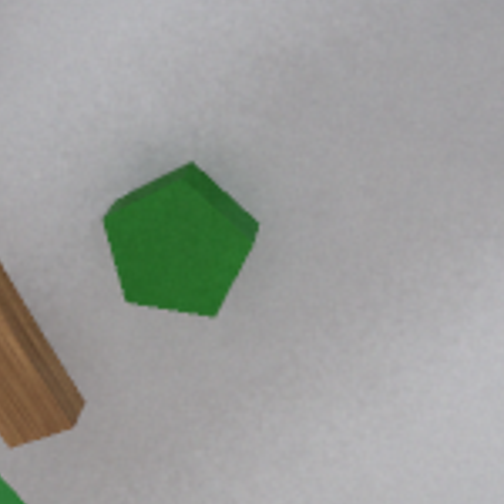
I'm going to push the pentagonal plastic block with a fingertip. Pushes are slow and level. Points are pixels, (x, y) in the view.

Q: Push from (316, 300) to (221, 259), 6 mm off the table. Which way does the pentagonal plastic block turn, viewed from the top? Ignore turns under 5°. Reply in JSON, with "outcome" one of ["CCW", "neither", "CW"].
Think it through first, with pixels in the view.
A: In the view, it goes mostly left.
The center of mass is at (179, 243).
The push's line passes through the center of mass.
Pushing left, through the center of mass, slides it with almost no turn.
Answer: {"outcome": "neither"}
